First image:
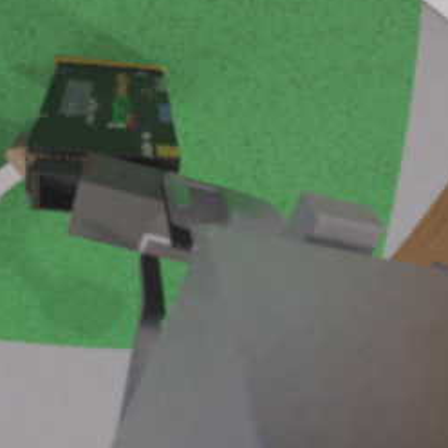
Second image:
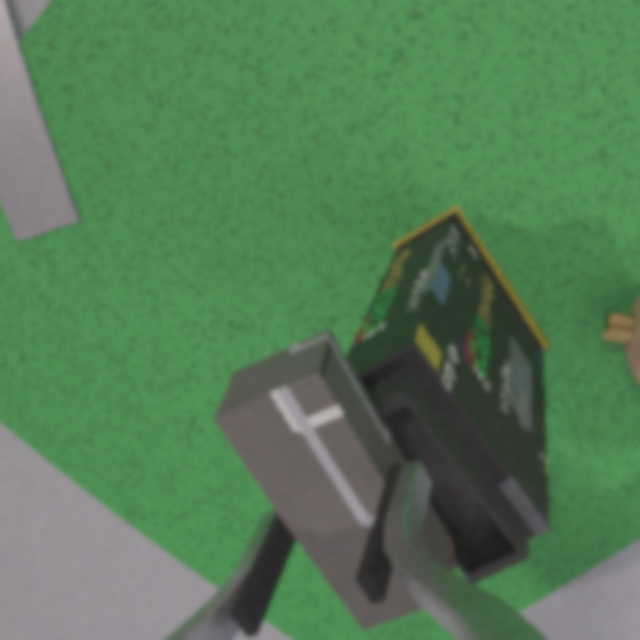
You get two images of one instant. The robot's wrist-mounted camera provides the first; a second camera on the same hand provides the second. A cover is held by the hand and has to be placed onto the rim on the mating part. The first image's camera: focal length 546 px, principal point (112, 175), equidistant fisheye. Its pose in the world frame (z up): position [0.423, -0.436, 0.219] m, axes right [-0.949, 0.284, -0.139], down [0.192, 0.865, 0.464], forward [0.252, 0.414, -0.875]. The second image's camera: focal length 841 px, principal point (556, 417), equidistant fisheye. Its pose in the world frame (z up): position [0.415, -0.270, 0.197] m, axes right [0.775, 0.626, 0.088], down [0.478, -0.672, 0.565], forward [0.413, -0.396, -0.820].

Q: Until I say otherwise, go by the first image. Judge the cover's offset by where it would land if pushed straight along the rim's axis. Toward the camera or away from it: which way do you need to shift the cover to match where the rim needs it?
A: Away
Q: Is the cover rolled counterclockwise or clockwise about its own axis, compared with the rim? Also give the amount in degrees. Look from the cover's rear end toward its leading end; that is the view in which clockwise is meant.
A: clockwise, 9.1 degrees
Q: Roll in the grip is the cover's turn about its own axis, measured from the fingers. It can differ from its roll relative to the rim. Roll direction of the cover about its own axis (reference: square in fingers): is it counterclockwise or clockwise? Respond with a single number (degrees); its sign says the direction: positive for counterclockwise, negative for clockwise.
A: -0.2
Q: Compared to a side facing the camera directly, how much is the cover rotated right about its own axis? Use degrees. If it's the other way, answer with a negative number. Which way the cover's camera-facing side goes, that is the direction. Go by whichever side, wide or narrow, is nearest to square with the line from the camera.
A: 14.1
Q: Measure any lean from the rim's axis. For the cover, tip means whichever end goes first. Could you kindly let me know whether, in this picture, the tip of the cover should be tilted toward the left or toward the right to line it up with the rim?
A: The tip should be tilted toward the left.
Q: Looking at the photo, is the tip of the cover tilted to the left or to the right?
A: To the right.
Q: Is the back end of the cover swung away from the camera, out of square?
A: Yes
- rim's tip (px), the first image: (99, 197)
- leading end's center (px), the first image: (161, 198)
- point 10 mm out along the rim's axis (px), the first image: (98, 214)
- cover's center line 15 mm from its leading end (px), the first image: (159, 228)
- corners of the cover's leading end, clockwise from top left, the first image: (88, 150), (249, 193), (227, 241), (75, 202)
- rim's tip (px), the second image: (438, 495)
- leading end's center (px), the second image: (348, 462)
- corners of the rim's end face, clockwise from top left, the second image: (342, 425), (402, 391), (528, 558), (471, 585)
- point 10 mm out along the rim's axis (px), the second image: (434, 525)
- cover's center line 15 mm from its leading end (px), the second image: (341, 512)
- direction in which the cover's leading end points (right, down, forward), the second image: [-0.13, -0.50, 0.85]
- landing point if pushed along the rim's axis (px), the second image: (356, 439)
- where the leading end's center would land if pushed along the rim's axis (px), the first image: (160, 184)
